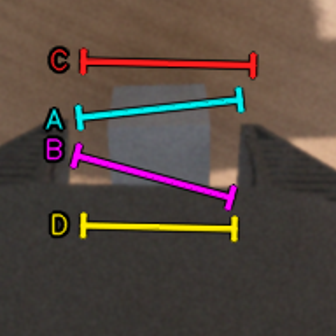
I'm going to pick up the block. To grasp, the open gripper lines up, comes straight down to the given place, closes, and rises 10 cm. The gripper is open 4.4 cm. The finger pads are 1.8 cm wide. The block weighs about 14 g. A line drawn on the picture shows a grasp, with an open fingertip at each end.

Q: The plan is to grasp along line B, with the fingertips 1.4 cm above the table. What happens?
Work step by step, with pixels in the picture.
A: Open fingertips: (76, 155) and (230, 197)
Way in: clear.
The fingers overlap it by 1.0 cm from their tips.
Width at the pads: 2.9 cm
Once gripped, the pads press on it about 10° from head-on.
Weight: about 14 g
Center of mass: (160, 147), 0.8 cm horizontally from the middle of where it's gripped
The pads can hold that.
Answer: It's held firmly, and lifts cleanly.
